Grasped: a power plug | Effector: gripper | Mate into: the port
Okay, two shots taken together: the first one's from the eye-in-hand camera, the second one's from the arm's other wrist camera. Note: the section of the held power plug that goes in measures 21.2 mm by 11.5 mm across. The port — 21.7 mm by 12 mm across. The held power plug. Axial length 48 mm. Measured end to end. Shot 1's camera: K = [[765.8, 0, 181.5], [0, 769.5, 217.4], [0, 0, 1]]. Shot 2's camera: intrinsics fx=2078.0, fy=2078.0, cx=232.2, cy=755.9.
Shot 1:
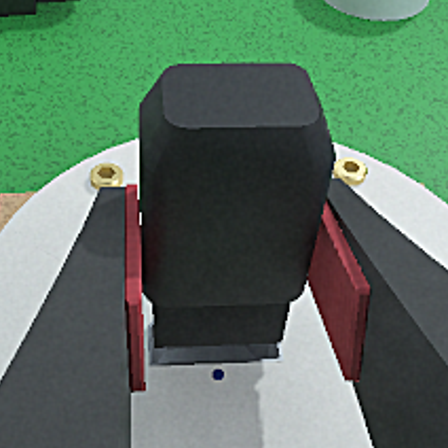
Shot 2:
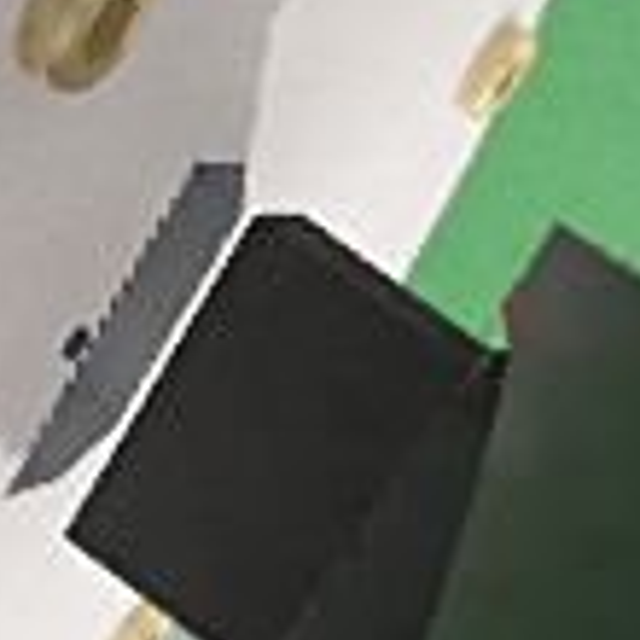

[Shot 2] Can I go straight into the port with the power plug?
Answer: Yes. It's lined up and straight, so guide it straight in.

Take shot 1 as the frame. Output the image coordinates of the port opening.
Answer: (213, 331)

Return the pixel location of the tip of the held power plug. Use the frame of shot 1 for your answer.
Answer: (215, 317)

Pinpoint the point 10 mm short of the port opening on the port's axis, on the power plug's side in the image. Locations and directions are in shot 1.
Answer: (217, 296)

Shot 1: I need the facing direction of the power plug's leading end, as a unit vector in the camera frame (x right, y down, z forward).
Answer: [-0.03, 0.68, 0.73]

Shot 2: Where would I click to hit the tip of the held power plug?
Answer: (192, 369)

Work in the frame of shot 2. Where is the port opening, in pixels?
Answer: (138, 328)

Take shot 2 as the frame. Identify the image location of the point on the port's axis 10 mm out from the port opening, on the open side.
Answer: (276, 431)

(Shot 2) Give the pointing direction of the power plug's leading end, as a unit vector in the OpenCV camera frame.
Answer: [-0.78, -0.61, 0.13]

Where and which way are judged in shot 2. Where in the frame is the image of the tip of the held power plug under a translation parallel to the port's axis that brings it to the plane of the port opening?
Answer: (138, 329)

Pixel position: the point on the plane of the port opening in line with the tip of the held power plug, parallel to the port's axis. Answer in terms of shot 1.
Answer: (213, 331)
